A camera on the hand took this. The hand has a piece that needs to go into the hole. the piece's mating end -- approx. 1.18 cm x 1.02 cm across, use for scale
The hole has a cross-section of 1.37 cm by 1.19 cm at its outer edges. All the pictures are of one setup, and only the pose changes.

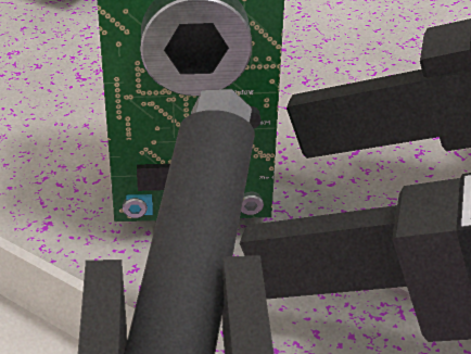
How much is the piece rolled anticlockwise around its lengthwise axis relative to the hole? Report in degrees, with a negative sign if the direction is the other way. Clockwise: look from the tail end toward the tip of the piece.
+11

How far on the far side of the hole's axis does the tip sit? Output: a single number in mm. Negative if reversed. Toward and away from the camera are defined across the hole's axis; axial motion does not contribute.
+2.0

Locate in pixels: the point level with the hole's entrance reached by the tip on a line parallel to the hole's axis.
(215, 55)

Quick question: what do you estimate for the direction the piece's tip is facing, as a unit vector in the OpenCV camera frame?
[0.20, -0.78, 0.58]

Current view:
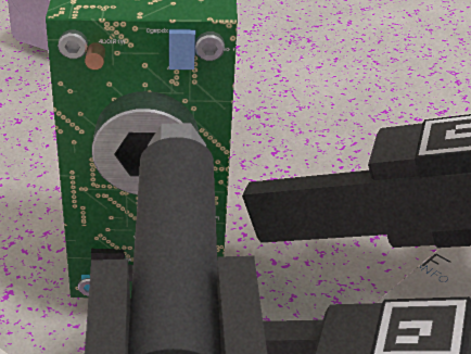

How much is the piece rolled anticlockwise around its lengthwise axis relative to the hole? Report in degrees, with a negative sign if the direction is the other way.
+2

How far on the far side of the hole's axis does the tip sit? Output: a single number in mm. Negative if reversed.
-11.3

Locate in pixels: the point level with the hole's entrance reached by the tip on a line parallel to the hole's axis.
(178, 113)

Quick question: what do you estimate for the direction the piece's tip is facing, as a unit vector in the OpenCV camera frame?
[0.04, -0.63, 0.77]

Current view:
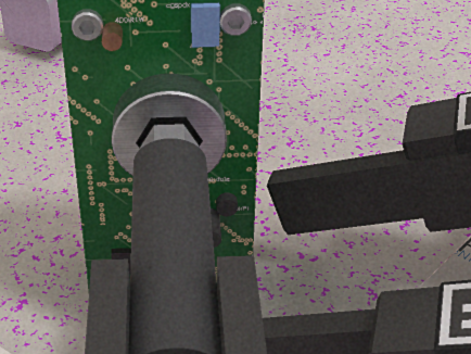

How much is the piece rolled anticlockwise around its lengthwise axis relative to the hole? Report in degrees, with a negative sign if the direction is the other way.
0

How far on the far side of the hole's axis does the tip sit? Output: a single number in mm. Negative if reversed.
0.0

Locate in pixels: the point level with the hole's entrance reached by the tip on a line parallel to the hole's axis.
(169, 141)

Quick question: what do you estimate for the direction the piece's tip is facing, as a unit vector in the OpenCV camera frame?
[0.01, -0.63, 0.78]

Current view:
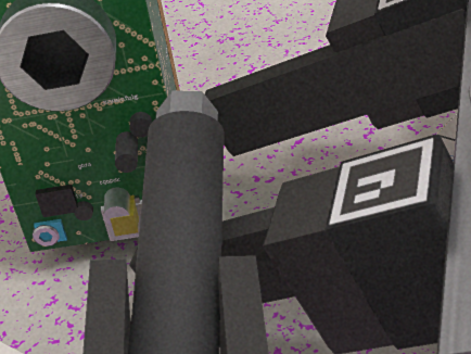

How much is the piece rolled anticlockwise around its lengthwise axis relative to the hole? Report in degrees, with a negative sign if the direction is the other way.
-9

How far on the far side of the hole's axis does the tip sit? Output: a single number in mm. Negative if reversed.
+7.3

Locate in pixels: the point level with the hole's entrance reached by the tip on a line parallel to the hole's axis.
(186, 100)

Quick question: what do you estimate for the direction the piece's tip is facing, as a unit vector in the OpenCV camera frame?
[0.07, -0.78, 0.62]

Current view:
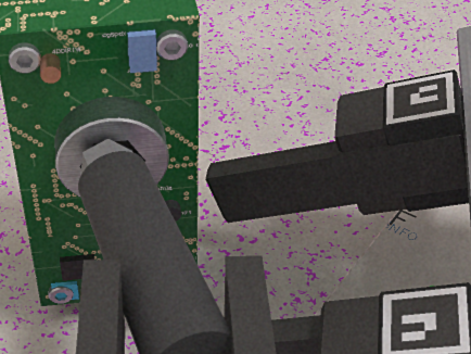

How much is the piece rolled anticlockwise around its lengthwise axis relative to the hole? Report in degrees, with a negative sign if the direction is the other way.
+20

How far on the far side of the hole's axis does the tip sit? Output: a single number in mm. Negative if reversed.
-2.0

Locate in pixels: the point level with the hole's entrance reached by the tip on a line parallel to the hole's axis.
(105, 157)

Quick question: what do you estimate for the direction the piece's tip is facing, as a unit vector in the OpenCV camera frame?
[-0.25, -0.54, 0.81]

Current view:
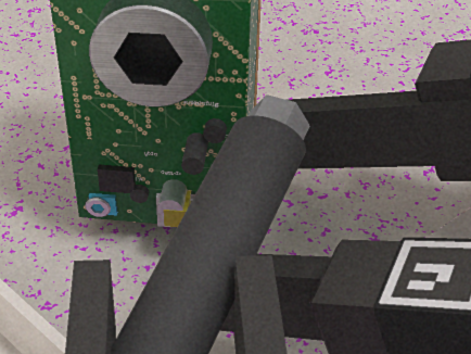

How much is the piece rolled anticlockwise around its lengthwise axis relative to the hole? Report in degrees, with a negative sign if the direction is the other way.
0

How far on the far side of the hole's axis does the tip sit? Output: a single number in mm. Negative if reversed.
+3.2

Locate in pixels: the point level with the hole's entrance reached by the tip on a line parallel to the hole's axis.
(282, 98)

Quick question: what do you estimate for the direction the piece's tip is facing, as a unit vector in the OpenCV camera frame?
[0.43, -0.74, 0.52]

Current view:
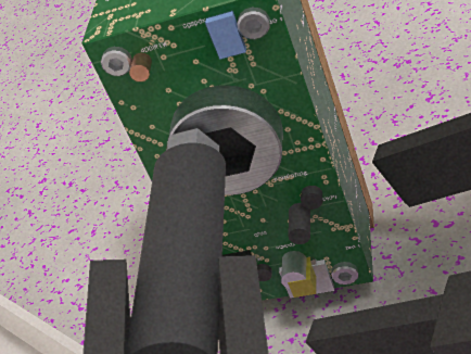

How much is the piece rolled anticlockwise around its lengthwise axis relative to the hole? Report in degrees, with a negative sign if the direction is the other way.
-2

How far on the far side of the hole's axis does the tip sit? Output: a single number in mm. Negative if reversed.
-0.6

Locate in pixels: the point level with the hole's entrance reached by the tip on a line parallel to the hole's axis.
(192, 146)

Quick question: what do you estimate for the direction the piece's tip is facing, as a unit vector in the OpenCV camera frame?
[0.10, -0.59, 0.80]

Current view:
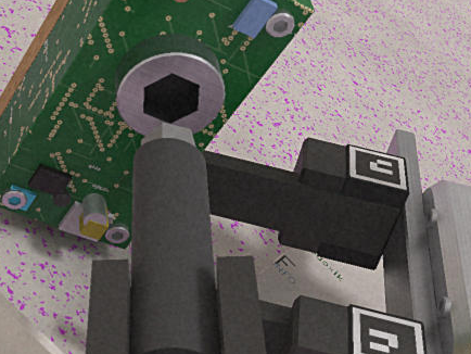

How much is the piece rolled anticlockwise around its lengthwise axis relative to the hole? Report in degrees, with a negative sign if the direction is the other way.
+15

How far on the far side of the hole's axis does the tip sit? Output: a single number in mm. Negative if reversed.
-0.7

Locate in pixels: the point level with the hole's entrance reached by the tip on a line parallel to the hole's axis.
(161, 98)

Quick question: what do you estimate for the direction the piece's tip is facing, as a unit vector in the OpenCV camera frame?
[0.01, -0.63, 0.78]
